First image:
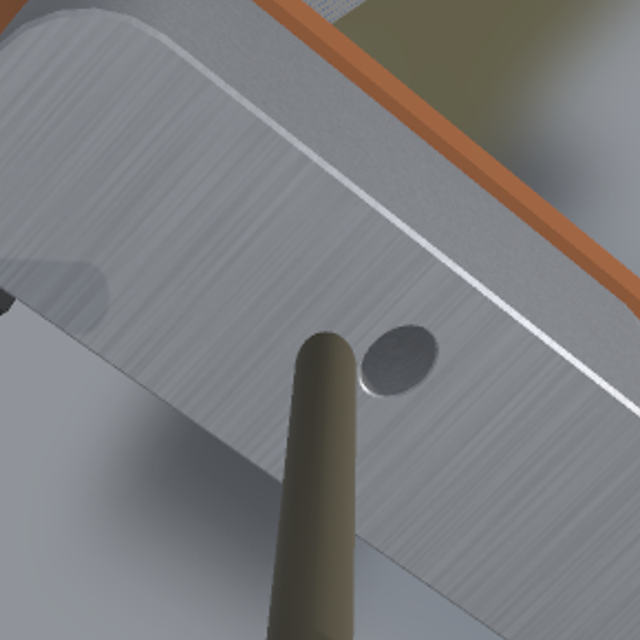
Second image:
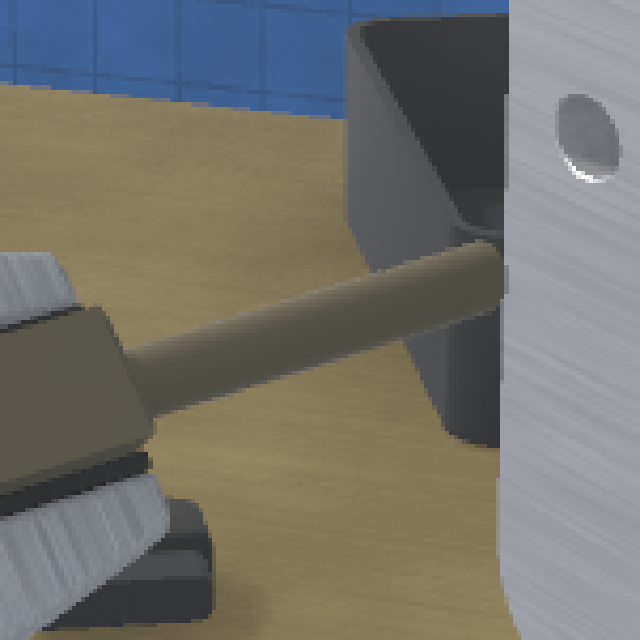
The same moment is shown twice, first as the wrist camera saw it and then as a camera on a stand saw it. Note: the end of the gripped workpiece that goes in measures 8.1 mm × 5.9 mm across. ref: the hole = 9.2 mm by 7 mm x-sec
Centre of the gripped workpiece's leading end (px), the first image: (325, 370)
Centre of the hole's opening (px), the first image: (398, 362)
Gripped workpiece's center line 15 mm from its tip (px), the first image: (319, 481)
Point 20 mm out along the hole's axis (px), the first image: (420, 501)
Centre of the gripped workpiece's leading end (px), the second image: (482, 277)
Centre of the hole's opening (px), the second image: (586, 137)
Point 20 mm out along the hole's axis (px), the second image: (391, 177)
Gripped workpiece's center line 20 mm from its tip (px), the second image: (287, 337)
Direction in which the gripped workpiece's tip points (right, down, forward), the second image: [0.84, -0.24, 0.48]
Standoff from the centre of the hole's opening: 10.7 mm
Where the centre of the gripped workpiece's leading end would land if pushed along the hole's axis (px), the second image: (583, 255)
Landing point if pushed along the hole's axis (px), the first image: (322, 306)
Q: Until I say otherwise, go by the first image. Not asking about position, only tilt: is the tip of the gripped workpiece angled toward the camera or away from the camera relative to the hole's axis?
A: Away
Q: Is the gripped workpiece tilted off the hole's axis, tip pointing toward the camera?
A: No
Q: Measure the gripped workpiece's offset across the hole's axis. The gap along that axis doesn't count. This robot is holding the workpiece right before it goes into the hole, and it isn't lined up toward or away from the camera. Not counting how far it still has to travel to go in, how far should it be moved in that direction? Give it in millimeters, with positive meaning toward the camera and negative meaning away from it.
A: -7.6 mm
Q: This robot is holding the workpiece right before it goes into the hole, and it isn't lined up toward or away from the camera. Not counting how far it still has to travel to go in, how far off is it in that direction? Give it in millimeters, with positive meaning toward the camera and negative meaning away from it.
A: +7.6 mm
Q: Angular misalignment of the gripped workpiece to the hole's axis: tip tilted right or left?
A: Right
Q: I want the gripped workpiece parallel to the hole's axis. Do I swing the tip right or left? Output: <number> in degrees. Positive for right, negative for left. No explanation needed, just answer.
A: -4
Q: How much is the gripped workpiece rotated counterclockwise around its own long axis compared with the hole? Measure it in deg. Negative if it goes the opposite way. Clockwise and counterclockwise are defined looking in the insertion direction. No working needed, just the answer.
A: 41
